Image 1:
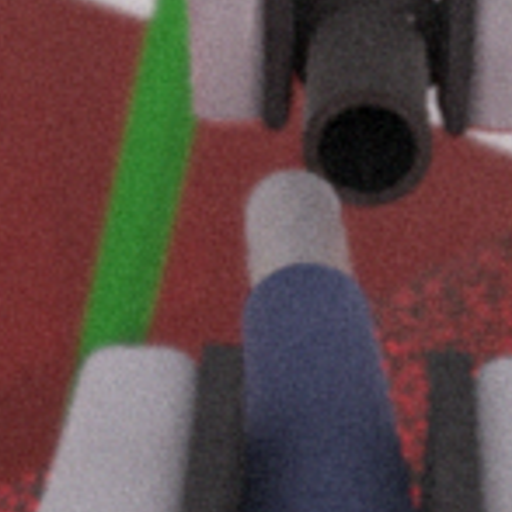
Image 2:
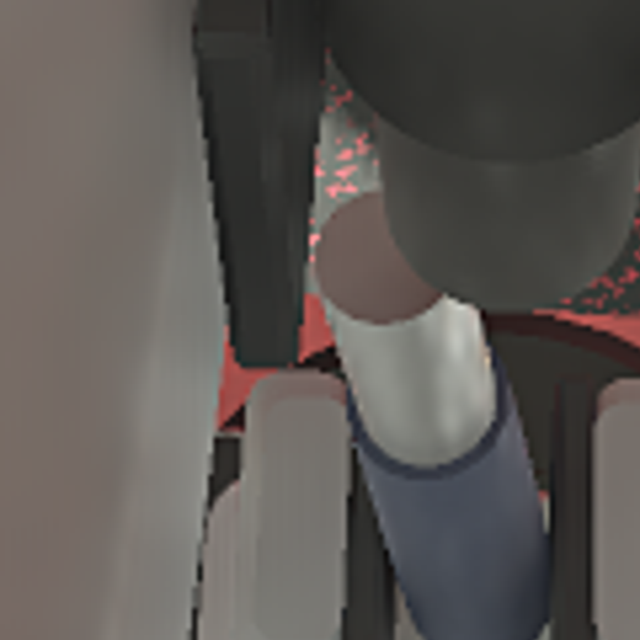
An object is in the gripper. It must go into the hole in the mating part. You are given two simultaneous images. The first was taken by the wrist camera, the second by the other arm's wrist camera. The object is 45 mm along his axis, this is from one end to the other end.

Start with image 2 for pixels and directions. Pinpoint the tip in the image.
x=386, y=254

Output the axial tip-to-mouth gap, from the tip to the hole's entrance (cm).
0.93 cm

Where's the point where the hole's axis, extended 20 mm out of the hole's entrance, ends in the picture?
x=508, y=347

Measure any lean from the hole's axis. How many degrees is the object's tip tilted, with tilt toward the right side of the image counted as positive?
-5°

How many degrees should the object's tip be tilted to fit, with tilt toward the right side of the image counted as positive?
5°

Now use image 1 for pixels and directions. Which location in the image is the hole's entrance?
x=367, y=149

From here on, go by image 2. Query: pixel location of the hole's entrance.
x=509, y=187

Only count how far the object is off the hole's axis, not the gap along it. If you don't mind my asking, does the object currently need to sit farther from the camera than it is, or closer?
closer

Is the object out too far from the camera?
Yes

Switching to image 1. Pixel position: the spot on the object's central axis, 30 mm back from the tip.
x=320, y=436

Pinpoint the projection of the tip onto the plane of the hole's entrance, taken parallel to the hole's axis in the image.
x=297, y=153

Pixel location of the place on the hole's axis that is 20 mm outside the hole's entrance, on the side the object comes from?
x=367, y=285

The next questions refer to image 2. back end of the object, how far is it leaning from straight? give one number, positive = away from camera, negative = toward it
-5°

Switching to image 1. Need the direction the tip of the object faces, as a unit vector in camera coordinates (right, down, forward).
[-0.06, -0.51, 0.86]

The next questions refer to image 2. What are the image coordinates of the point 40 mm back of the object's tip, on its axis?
x=473, y=554

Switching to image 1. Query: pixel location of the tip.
x=293, y=211

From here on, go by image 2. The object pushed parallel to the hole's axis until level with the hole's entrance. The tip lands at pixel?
x=377, y=173
